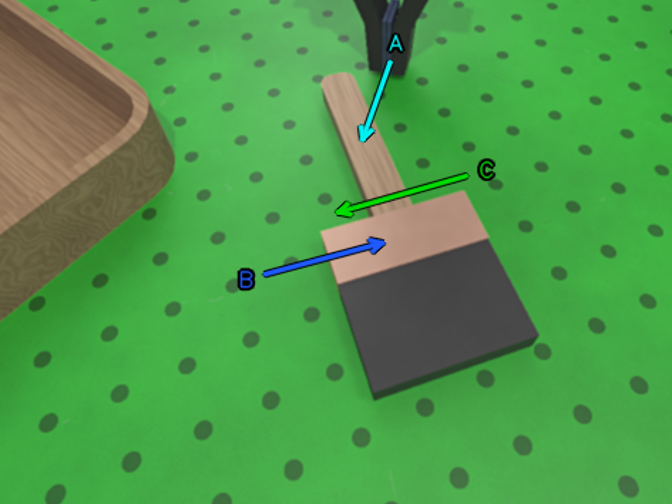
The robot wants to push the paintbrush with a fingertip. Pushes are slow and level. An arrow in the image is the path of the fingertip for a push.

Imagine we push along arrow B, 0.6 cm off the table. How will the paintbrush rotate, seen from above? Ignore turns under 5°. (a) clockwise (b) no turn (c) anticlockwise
b
